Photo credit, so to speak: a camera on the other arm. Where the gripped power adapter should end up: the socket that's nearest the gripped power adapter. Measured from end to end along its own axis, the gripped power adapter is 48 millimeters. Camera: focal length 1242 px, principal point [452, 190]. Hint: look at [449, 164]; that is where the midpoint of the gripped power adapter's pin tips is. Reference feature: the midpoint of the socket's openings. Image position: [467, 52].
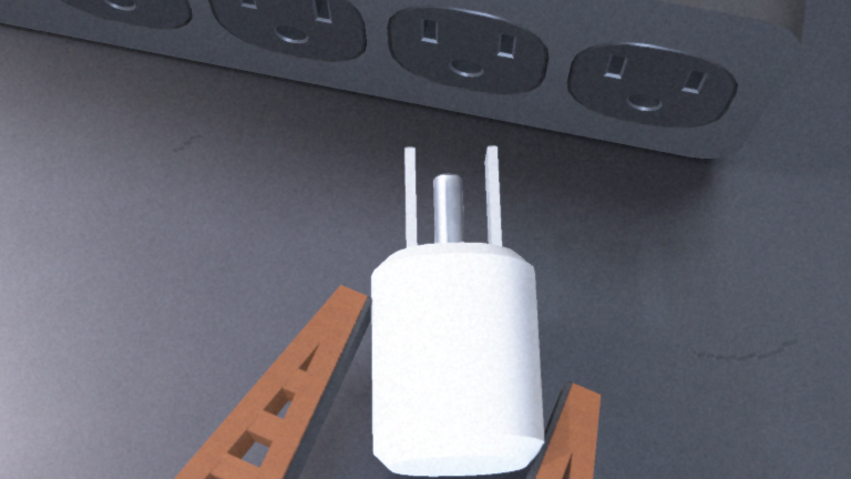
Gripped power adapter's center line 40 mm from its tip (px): [457, 414]
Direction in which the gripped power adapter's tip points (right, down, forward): [-0.03, -0.94, 0.34]
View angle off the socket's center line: 64°
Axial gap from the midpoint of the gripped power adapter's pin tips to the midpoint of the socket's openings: 19.6 mm
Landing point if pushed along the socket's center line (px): [473, 56]

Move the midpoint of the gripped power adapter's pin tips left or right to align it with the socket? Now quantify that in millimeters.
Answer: Left, 1.1 mm

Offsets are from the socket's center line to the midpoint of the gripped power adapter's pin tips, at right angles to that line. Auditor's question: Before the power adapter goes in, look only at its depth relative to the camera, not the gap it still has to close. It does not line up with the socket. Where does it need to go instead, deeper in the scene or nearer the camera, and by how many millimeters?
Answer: Nearer the camera, 0.6 mm
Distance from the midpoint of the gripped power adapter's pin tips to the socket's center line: 1.3 mm
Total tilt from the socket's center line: 13°
